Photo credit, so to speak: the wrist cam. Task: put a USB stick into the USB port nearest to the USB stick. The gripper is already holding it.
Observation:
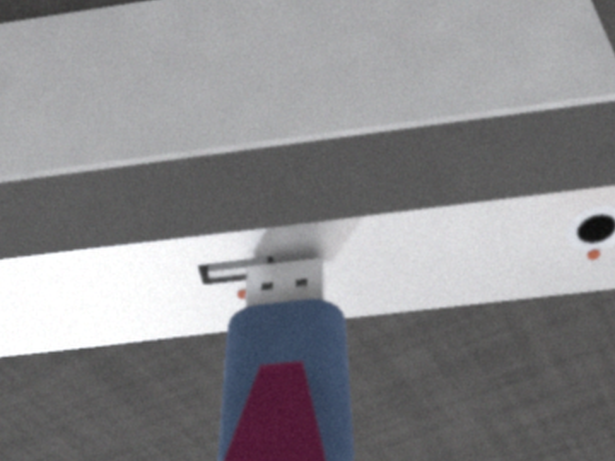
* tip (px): (286,272)
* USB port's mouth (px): (237,270)
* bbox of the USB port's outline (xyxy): [196, 255, 277, 285]
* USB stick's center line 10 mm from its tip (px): (286,313)
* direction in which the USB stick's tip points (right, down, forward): [0.02, -0.69, 0.72]
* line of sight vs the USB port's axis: 44°
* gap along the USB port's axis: 1.5 mm
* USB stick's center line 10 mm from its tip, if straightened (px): (287,318)

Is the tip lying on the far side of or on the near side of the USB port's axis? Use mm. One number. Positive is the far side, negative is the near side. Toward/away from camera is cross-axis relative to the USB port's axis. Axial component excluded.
-1.1

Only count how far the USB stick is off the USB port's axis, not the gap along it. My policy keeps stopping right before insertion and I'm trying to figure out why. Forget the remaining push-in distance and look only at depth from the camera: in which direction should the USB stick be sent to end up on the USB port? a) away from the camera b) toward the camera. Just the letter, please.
a

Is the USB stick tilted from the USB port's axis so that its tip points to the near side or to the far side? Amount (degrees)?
far side, 6°

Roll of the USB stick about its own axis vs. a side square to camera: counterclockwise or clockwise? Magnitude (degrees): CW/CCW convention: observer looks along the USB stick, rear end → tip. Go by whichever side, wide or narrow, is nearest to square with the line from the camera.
counterclockwise, 8°

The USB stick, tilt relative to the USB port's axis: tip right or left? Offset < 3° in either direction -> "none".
none
